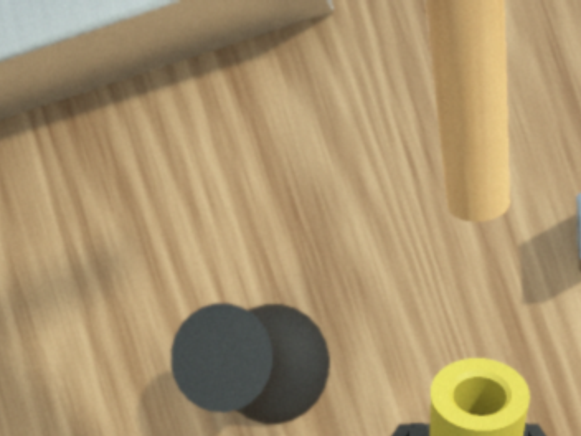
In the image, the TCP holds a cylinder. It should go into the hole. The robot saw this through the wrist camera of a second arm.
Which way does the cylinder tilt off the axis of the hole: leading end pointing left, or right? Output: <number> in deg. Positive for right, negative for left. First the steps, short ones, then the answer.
Leading end at (478, 203)
10 mm back along its center line: (469, 68)
If it were straight, that would be at (488, 64)
The difference has a component of 19.0 px left
At about 15.48 px/mm, that's 19.0 / 15.48 = 1.2 mm
Its back end leans asin(1.2 / 10) = 7° that way, so its leading end points right
Answer: 7

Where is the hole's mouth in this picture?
(480, 392)

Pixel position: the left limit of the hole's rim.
(453, 390)

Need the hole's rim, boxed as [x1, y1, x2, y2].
[453, 373, 507, 412]

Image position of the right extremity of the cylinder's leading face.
(509, 202)

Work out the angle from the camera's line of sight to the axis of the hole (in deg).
44

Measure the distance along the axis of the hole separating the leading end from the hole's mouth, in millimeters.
20.0

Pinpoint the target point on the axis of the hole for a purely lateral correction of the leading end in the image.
(498, 210)

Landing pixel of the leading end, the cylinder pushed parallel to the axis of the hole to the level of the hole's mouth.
(464, 385)

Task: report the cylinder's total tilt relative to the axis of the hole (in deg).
8
